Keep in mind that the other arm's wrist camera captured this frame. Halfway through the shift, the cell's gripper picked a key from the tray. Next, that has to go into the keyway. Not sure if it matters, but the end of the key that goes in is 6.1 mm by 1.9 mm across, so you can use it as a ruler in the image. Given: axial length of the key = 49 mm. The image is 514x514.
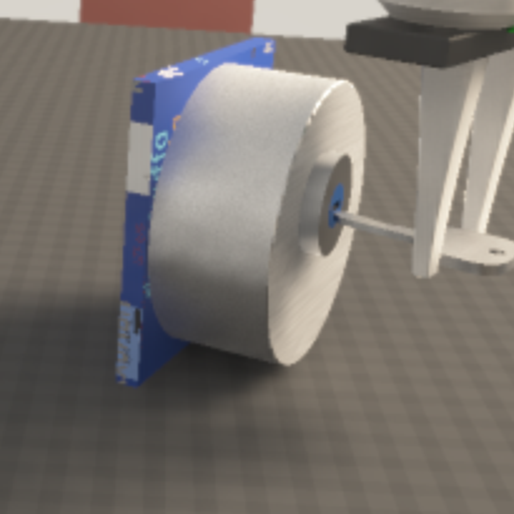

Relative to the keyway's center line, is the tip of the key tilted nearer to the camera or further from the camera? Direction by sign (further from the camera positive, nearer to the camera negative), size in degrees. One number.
10.1
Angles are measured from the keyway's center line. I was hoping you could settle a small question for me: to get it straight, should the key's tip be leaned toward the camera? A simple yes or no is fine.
Yes
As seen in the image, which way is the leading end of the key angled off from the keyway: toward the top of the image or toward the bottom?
top
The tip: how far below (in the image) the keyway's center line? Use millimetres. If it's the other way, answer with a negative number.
3
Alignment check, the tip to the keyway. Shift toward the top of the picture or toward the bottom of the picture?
Up
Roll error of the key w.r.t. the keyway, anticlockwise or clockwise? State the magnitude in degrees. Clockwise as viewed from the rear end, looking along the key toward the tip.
Can't tell exactly from this view: probably between 36.0 deg clockwise and 15.0 deg anticlockwise. I'd look again from closer, or from another side.
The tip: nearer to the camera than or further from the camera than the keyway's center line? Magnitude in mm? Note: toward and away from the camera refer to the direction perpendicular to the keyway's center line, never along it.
Unclear from this view: somewhere between 2 mm nearer and 10 mm further. I'd look again from closer, or from another side.
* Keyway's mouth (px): (335, 205)
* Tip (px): (335, 215)
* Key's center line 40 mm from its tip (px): (478, 253)
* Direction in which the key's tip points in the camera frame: [-0.80, -0.28, 0.53]
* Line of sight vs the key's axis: 65.3 deg
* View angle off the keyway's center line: 75.4 deg
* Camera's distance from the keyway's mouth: 30.1 cm
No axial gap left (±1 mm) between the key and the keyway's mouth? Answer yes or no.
Yes
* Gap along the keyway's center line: 0 mm
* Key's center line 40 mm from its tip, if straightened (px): (486, 246)
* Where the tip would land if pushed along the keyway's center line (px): (334, 215)
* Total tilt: 10.6 deg
